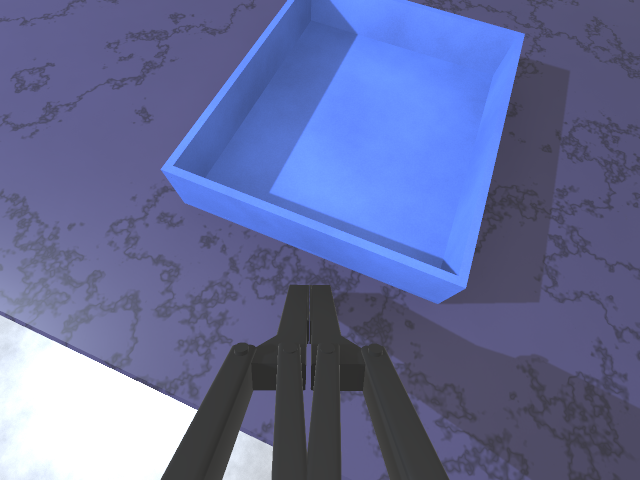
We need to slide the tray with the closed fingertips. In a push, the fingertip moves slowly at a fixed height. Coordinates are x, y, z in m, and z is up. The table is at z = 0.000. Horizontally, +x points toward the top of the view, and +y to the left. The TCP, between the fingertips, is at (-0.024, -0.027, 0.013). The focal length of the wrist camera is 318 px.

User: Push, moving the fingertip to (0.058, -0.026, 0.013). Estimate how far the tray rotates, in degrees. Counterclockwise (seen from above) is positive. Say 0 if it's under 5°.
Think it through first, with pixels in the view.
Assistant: The push goes from (309, 295) to (308, 150).
In the view, it goes mostly up.
The center of mass is at (361, 122). Projected to the push's height, it's at (362, 117).
The push's line passes left of the center of mass.
Pushing up, left of the center of mass, turns it clockwise.
Answer: -10
